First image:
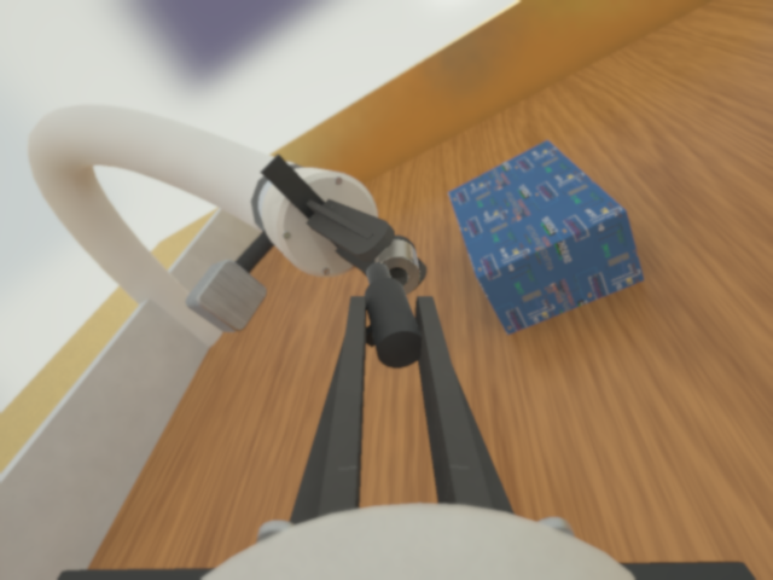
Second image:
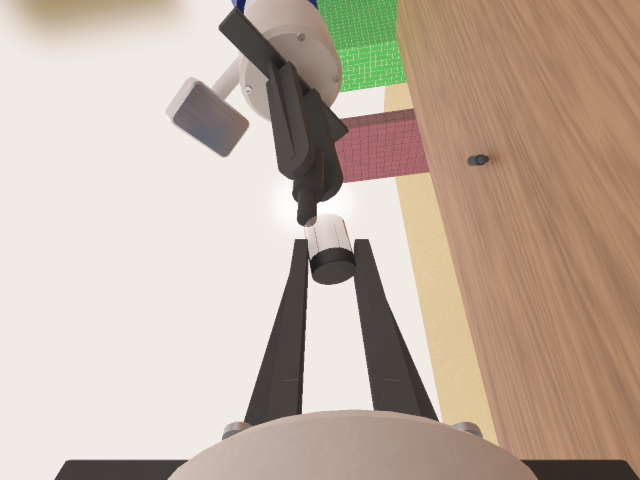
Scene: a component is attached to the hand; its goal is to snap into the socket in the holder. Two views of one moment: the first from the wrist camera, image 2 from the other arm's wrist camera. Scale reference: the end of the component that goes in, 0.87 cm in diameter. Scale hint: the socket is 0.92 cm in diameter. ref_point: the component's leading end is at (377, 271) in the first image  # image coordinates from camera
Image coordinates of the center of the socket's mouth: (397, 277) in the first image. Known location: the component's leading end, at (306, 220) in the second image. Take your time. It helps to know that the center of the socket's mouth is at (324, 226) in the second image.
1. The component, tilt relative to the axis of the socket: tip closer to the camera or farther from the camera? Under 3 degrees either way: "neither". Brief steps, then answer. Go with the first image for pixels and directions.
Tip at (377, 271)
30 mm back along its center line: (391, 317)
If it were straight, that would be at (375, 311)
The difference has a component of 7.2 px farther from the camera
At about 2.62 px/mm, that's 7.2 / 2.62 = 2.7 mm
Its back end leans asin(2.7 / 30) = 5° that way, so its tip points closer to the camera
Answer: Closer

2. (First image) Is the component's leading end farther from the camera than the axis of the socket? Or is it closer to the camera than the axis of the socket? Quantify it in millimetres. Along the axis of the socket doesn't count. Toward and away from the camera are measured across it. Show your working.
The first image: tip at (377, 271), socket at (397, 277)
The second image: tip at (306, 220), socket at (324, 226)
Let g be the gap along the axis, d the offset away from the first image's camera, and s the offset to the right in the first image
s ≈ -7.7 mm
In the first image it looks -2.7 mm out along the axis: 0.44 g + 0.9 d + 0.05 s = -2.7
In the second image it looks 4.4 mm out along the axis: 0.79 g + 0.3 d - 0.54 s = 4.4
Solving: g = 1.6 mm, d = -3.3 mm
Answer: 3.3 mm closer

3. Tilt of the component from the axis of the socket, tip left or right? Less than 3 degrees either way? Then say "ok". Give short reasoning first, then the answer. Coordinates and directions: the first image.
Tip at (377, 271)
30 mm back along its center line: (391, 317)
If it were straight, that would be at (375, 311)
The difference has a component of 15.3 px right
At about 3.06 px/mm, that's 15.3 / 3.06 = 5.0 mm
Its back end leans asin(5.0 / 30) = 10° that way, so its tip points left
Answer: Left

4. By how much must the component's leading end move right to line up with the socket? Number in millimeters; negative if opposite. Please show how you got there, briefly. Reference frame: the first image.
Tip at (377, 271), socket at (397, 277)
Gap along the axis ≈ 1.6 mm
Pushed straight in, it lands at (377, 269)
Its miss has a component of 19.7 px left
Scale that way ≈ 2.54 px/mm
Offset = 19.7 / 2.54 = 7.8 mm
Answer: 7.8
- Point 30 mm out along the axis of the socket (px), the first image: (399, 317)
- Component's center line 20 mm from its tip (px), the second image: (308, 189)
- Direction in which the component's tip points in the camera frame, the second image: [-0.01, 0.75, -0.66]
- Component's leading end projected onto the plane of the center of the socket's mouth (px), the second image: (307, 223)
